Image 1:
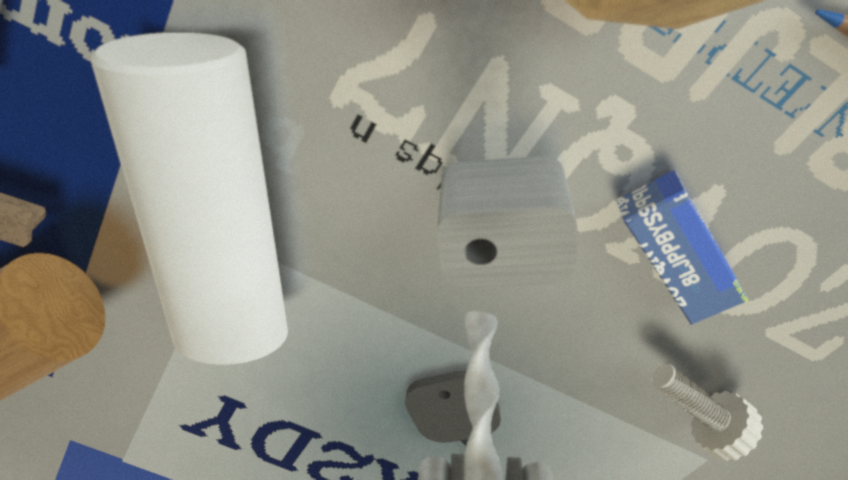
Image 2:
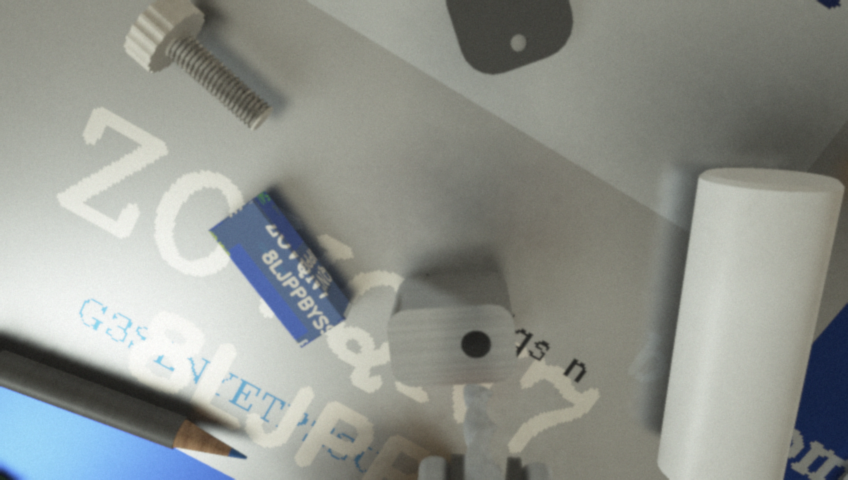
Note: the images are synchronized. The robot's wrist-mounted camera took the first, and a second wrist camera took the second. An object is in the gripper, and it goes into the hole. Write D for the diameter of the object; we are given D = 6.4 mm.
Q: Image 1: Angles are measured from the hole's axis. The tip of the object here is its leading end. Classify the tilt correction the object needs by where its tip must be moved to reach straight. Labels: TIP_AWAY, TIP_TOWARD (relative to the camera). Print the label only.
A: TIP_AWAY
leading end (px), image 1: (481, 316)
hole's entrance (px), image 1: (480, 252)
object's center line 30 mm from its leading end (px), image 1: (482, 453)
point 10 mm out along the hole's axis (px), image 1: (481, 279)
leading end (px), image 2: (478, 391)
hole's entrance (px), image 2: (476, 344)
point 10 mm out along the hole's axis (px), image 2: (476, 363)
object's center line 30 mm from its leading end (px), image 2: (482, 461)
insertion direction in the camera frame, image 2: [0.06, -0.28, 0.96]
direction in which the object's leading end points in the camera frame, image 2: [0.06, -0.16, 0.99]
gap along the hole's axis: 22.3 mm
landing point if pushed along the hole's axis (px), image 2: (476, 345)
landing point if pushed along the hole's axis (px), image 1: (480, 251)
